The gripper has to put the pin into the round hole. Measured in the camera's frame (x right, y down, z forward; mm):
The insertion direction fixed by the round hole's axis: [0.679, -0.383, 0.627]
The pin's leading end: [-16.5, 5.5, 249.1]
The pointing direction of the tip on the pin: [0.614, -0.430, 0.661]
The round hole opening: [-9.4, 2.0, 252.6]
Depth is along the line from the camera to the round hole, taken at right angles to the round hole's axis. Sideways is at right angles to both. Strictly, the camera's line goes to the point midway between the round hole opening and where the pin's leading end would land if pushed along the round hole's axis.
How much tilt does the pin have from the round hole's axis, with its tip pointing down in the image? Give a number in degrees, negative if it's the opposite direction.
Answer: -4.2

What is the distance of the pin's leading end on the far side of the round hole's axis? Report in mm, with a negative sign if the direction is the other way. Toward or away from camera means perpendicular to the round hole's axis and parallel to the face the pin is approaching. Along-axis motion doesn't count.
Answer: 2.2

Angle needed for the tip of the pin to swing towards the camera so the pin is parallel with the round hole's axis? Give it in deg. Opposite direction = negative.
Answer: 2.8
